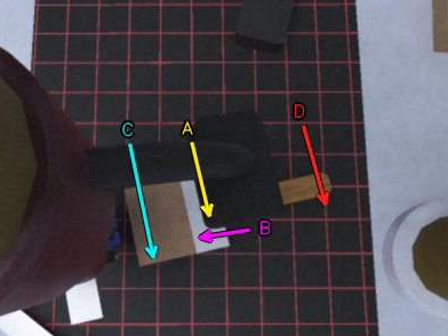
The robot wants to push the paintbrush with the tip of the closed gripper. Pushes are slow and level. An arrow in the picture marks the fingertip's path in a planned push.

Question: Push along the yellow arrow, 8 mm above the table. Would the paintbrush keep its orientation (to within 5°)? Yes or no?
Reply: Yes
